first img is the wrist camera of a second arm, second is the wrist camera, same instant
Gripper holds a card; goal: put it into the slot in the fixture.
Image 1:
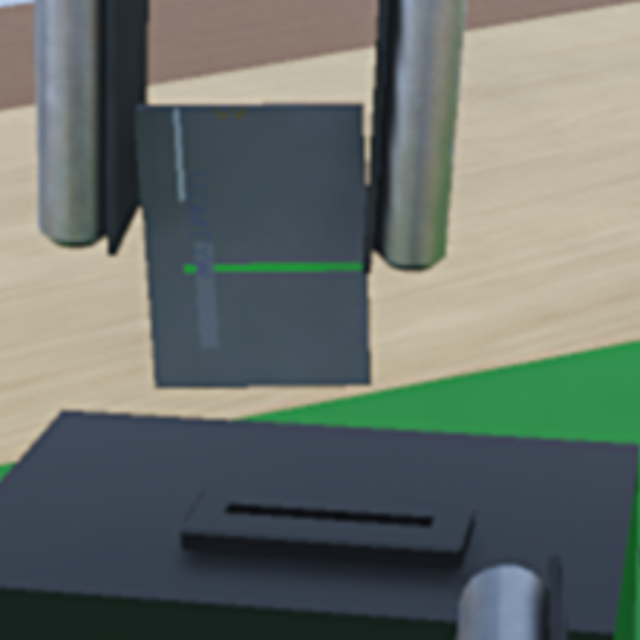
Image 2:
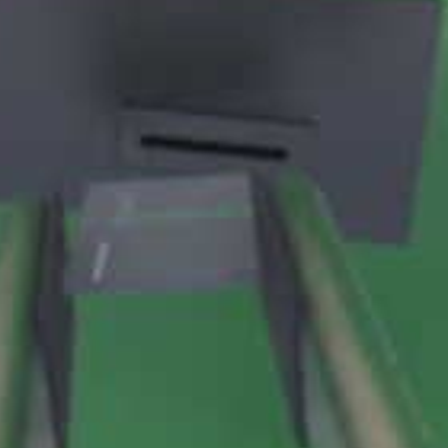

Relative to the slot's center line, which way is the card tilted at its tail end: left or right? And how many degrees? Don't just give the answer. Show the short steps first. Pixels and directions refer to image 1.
Leading end at (263, 385)
30 mm back along its center line: (251, 123)
If it were straight, that would be at (247, 127)
The difference has a component of 3.7 px right
At about 9.58 px/mm, that's 3.7 / 9.58 = 0.4 mm
Its tail end leans asin(0.4 / 30) = 1° that way, so its leading end points left
=> 1° right
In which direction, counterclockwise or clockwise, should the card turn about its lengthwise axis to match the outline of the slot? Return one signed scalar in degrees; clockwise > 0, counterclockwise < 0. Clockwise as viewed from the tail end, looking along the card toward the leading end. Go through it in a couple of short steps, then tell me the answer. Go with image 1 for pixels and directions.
Across its leading end, its midline runs from (155, 386) to (371, 383)
Matched to the slot, that would run from (160, 379) to (369, 391)
So it's rolled about 10° counterclockwise
=> +10
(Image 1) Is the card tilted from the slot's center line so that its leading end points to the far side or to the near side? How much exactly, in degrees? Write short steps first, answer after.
If it were straight, the card would be seen about 65° from end-on
It's seen about 67° from end-on
Its tail end leans 67 - 65 = 2° to the far side, so its leading end points to the near side
=> 2° to the near side
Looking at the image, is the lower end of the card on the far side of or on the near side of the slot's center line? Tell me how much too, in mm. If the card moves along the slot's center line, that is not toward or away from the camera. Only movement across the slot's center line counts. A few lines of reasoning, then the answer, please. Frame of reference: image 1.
Image 1: leading end at (263, 385), slot at (328, 515)
Image 2: leading end at (169, 185), slot at (213, 147)
Let g be the gap along the axis, d the offset away from image 1's camera, and s the offset to the right in image 1
s ≈ -6.4 mm
In image 1 it looks 14.8 mm out along the axis: 0.87 g + 0.5 d + 0.01 s = 14.8
In image 2 it looks 5.7 mm out along the axis: 0.38 g - 0.91 d - 0.17 s = 5.7
Solving: g = 16.1 mm, d = 1.7 mm
=> 1.7 mm to the far side
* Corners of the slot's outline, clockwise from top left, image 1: (228, 503), (434, 516), (430, 527), (222, 513)
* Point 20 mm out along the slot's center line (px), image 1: (320, 356)
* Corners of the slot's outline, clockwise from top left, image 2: (140, 133), (288, 148), (286, 162), (139, 147)
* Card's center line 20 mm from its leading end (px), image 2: (163, 241)
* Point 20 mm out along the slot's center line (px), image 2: (213, 199)
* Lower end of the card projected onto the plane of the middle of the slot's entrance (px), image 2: (173, 144)
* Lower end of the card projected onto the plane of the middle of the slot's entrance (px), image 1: (272, 512)
